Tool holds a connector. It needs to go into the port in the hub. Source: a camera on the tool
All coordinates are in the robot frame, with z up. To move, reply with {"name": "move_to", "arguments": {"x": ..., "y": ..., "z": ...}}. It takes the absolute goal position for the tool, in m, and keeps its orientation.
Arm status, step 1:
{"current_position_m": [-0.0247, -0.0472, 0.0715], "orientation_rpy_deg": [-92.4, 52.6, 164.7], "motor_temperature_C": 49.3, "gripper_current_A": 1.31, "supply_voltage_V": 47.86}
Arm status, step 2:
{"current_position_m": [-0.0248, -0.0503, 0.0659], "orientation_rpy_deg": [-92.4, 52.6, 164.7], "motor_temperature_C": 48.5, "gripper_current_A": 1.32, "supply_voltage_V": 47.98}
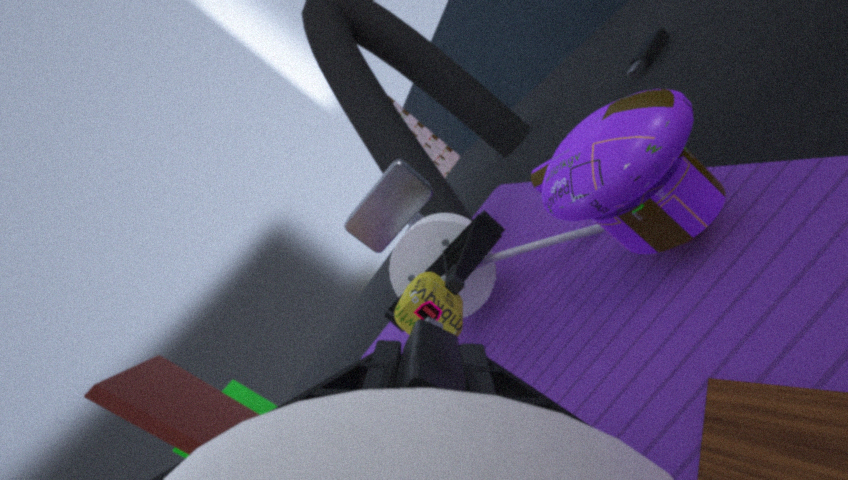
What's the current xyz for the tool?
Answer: [-0.0248, -0.0503, 0.0659]
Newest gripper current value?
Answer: 1.32 A
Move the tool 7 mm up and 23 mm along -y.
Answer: {"name": "move_to", "arguments": {"x": -0.0248, "y": -0.0733, "z": 0.0729}}
